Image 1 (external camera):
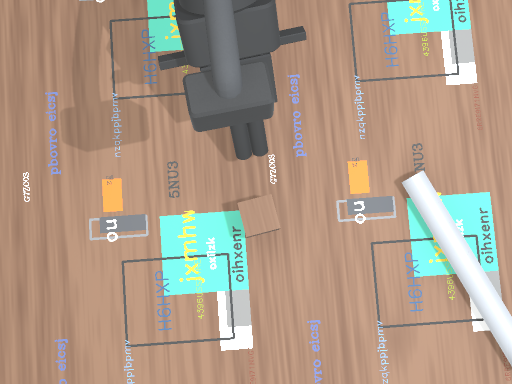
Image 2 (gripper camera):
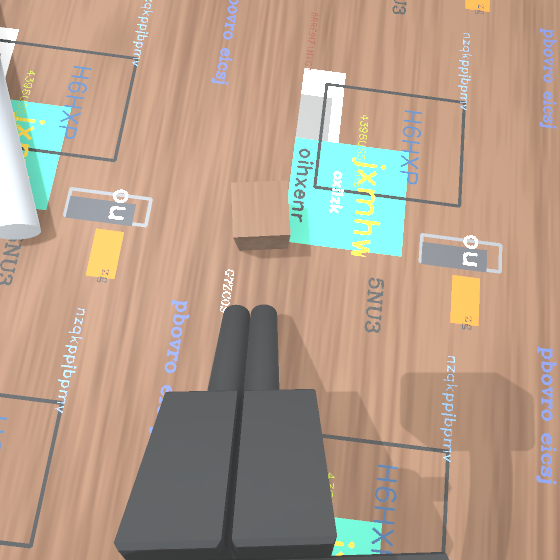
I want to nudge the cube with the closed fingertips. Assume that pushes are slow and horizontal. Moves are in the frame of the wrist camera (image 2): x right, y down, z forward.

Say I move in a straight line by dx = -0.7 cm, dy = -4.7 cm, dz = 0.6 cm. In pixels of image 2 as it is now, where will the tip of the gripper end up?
(237, 222)

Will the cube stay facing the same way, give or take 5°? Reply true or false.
false
